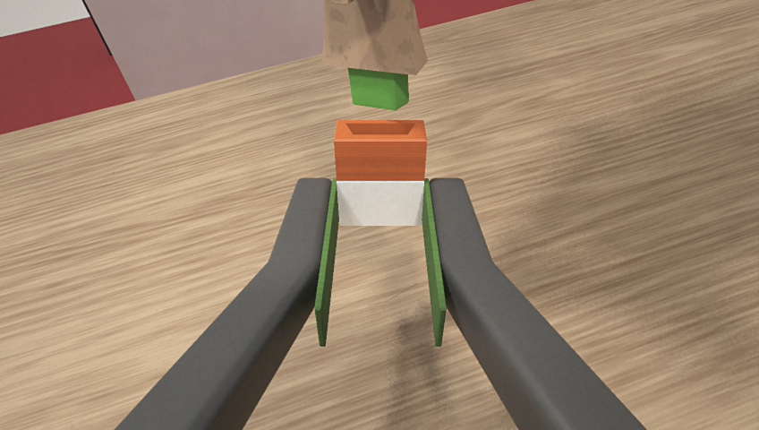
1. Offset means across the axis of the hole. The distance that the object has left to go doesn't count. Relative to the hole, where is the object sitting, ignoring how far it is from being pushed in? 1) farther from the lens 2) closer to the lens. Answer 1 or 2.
1
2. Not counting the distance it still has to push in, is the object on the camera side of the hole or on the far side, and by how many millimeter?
On the far side, 5.6 mm.
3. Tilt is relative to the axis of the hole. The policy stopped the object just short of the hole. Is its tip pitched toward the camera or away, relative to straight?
Its tip is pitched away from the camera.
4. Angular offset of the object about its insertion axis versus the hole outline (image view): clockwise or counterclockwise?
clockwise
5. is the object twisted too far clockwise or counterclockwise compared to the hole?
clockwise
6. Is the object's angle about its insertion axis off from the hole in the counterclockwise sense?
No.
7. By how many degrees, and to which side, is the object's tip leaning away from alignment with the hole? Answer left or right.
5 degrees, right
